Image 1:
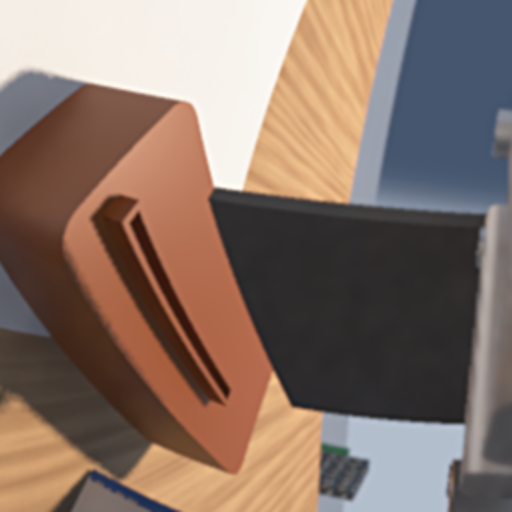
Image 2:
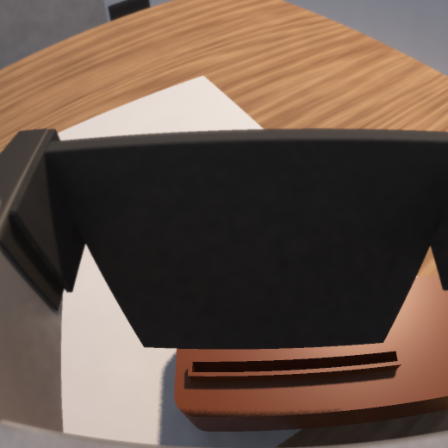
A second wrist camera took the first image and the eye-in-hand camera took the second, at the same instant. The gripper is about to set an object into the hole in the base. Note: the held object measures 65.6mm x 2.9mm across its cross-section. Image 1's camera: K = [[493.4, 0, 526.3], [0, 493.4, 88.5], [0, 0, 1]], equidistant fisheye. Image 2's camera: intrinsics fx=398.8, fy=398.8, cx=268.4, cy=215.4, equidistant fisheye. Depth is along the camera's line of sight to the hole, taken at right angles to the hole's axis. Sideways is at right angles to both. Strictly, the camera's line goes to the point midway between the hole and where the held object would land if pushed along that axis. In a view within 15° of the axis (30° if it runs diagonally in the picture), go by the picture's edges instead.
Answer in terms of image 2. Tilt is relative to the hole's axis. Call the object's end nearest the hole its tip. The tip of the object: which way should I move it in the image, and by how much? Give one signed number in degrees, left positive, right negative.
1.9°
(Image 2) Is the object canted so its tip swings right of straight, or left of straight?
Right
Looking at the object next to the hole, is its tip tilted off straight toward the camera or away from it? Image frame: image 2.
Its tip is tilted off toward the camera.
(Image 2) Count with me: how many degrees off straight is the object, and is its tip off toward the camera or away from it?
4.0 degrees, toward the camera.
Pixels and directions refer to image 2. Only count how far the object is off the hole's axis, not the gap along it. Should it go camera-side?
No.
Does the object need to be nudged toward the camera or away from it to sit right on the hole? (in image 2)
Away from it
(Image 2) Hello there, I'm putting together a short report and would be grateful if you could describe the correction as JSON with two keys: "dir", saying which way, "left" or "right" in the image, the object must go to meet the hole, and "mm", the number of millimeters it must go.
{"dir": "right", "mm": 11}
